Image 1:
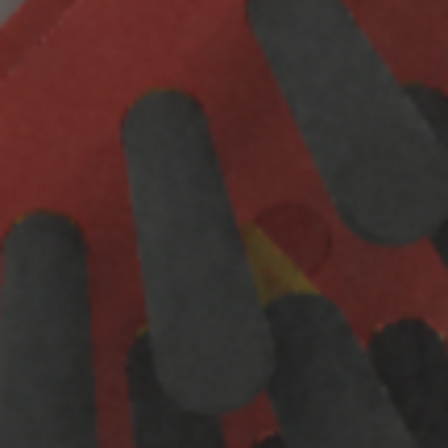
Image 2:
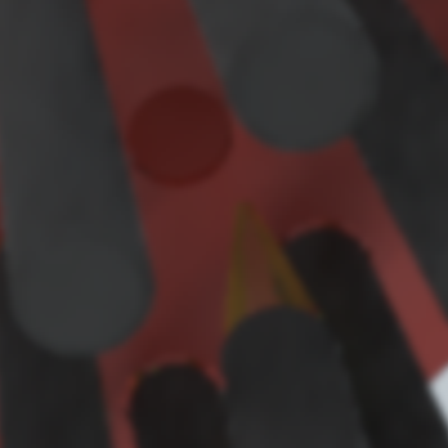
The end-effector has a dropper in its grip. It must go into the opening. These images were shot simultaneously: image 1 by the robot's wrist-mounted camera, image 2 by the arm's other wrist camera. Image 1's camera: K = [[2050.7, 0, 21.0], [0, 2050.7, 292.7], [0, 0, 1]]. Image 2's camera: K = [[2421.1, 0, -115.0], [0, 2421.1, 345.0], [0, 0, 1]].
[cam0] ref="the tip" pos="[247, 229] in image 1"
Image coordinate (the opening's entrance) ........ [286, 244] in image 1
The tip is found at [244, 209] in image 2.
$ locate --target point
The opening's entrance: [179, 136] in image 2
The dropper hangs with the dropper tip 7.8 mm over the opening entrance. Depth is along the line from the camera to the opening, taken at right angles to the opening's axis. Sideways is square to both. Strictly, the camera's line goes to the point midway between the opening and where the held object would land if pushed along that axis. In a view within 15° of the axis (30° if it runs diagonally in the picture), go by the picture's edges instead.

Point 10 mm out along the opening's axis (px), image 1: [297, 273]
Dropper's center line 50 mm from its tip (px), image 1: [331, 407]
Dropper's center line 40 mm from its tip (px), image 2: [287, 395]
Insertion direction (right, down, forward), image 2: [0.01, -0.40, 0.92]
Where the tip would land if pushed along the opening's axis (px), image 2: [234, 180]
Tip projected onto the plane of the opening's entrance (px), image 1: [241, 207]
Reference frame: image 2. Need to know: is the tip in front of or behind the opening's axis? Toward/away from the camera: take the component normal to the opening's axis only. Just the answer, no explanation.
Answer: Behind
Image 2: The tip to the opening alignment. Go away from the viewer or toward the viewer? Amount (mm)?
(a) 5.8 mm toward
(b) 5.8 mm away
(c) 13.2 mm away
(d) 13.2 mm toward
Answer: a
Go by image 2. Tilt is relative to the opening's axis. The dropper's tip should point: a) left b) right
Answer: a
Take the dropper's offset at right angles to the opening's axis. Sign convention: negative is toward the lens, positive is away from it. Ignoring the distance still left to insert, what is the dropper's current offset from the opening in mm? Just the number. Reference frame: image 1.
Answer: -5.8
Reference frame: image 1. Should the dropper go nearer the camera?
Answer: No
